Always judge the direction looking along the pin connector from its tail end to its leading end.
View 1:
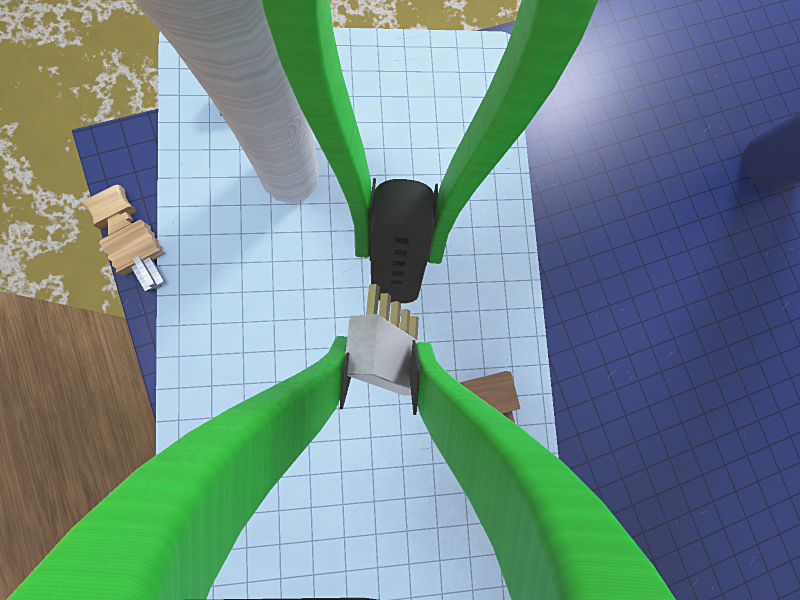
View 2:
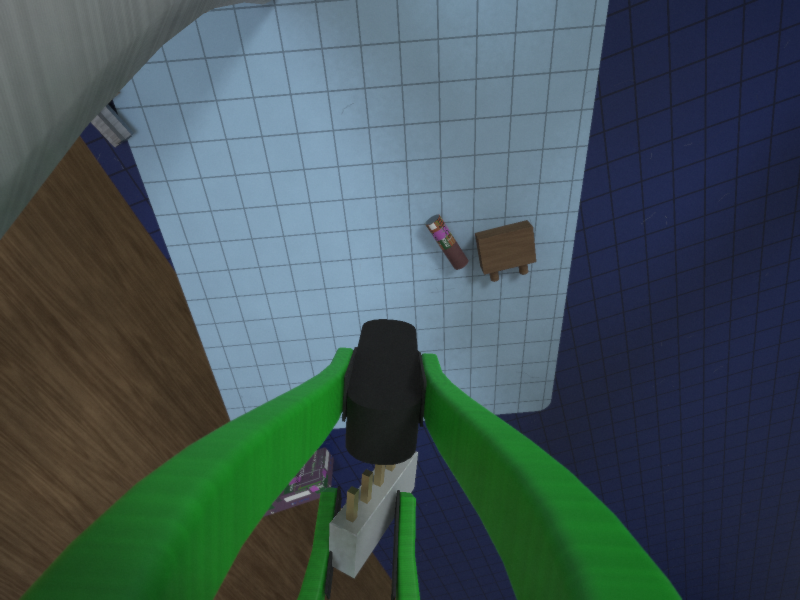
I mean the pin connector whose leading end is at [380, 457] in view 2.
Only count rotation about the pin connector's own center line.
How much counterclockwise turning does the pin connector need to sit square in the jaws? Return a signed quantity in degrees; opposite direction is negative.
-26
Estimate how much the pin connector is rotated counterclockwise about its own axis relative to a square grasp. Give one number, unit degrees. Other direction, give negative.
26
